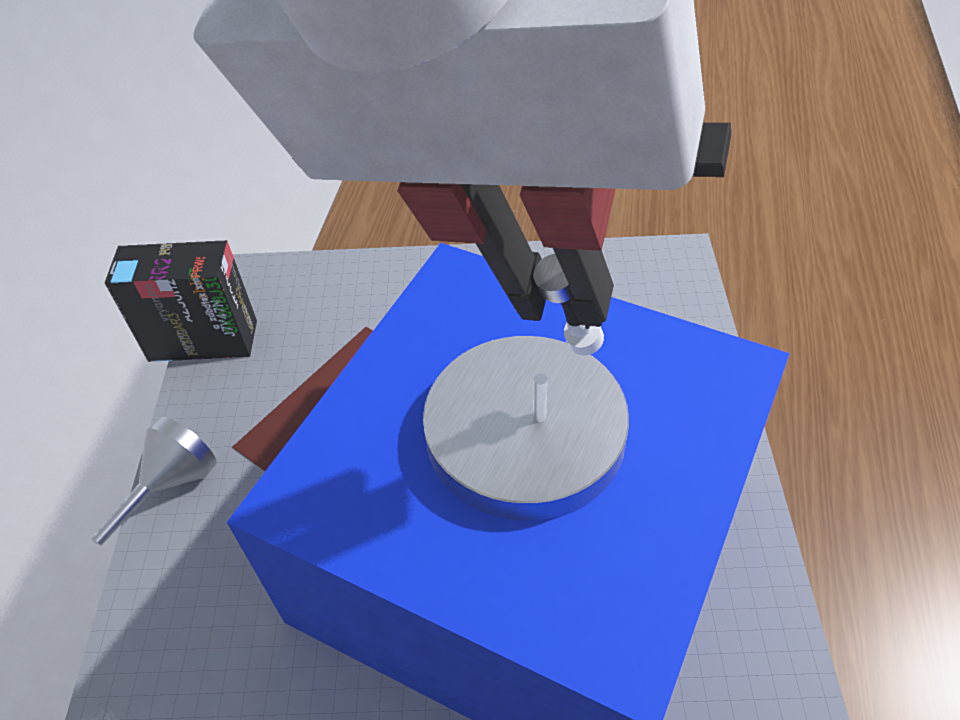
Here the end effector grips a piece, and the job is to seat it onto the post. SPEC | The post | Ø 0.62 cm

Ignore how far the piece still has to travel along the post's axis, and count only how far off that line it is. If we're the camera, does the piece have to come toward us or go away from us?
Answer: toward us

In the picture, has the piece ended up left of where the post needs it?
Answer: No

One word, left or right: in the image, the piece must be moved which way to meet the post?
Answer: left

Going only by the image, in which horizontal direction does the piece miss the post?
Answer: Rightward

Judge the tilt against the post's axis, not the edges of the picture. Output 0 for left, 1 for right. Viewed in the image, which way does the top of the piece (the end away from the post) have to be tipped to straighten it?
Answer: 1

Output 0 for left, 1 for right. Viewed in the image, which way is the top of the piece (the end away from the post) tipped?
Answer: 0

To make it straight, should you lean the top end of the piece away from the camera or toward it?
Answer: away

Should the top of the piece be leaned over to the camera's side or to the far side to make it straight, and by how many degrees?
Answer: To the far side, 16 degrees.

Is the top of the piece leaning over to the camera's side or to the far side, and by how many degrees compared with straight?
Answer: To the camera's side, 16 degrees.
